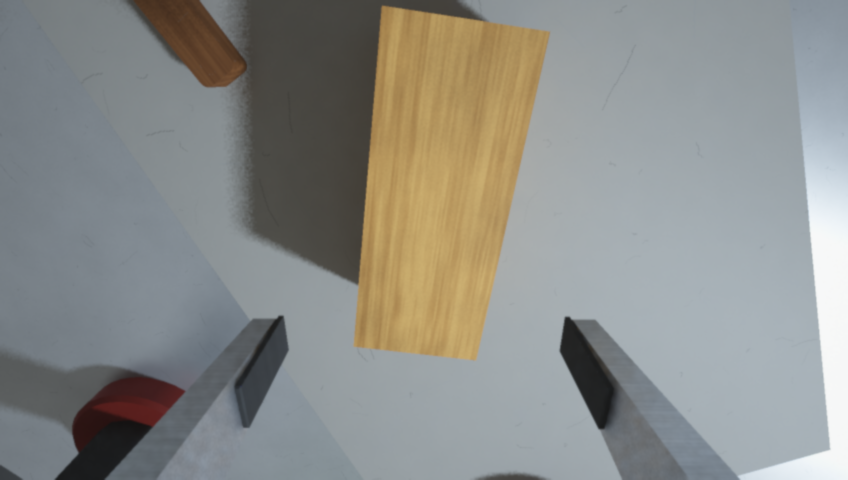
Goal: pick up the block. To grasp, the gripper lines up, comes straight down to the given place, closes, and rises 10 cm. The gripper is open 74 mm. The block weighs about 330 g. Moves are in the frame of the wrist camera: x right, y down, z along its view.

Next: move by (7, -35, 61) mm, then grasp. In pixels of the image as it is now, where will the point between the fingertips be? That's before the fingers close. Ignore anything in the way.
(440, 216)

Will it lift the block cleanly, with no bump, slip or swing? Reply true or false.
false

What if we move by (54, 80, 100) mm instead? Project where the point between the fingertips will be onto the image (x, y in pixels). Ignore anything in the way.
(527, 441)

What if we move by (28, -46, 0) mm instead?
(528, 160)
